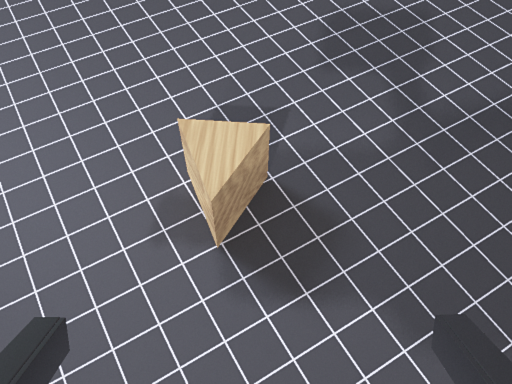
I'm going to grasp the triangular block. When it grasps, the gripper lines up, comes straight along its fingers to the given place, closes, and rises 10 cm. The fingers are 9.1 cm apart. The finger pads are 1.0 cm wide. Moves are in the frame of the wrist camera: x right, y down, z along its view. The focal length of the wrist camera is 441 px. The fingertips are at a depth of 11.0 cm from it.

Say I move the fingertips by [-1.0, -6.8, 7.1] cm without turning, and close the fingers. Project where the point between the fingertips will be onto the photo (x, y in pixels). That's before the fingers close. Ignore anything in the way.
[229, 111]

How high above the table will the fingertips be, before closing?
3.8 cm

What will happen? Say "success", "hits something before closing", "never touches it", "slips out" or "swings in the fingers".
slips out
